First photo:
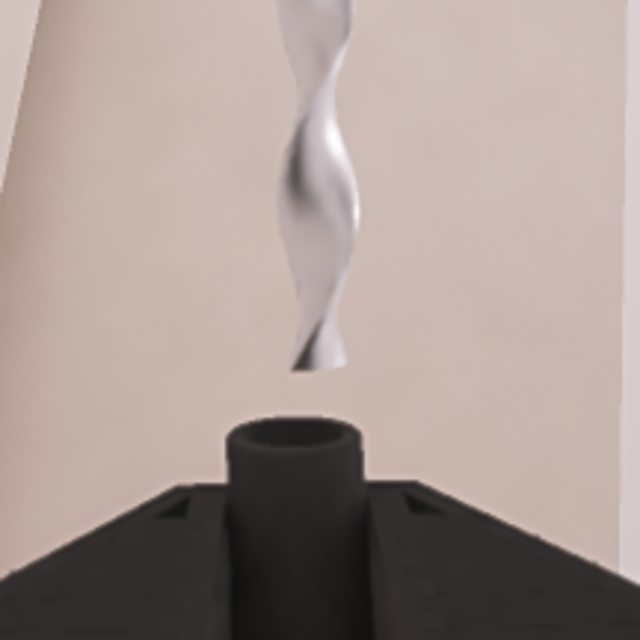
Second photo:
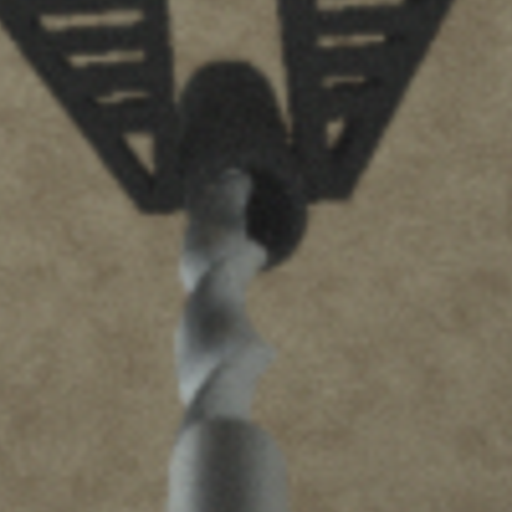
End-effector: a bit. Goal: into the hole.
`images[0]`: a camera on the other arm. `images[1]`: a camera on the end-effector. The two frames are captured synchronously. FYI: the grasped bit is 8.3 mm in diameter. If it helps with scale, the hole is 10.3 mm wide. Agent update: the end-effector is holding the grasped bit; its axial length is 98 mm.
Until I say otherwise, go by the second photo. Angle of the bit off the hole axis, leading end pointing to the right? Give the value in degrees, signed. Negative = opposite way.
2.5
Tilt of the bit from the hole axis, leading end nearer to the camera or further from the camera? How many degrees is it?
Further, 1.3°
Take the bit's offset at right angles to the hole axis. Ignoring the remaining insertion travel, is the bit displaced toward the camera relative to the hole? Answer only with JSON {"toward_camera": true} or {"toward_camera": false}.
{"toward_camera": true}
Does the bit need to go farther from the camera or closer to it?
Farther from the camera, by 4.1 mm.
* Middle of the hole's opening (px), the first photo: [293, 431]
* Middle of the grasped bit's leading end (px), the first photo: [318, 364]
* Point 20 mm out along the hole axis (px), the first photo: [284, 219]
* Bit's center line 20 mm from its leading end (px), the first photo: [316, 150]
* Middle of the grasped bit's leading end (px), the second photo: [223, 203]
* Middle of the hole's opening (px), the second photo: [247, 214]
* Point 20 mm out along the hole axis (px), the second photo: [261, 292]
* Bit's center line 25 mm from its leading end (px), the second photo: [225, 301]
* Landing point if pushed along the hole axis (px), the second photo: [220, 180]
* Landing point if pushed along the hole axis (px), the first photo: [322, 442]
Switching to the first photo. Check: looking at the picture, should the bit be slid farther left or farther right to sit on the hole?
Farther left
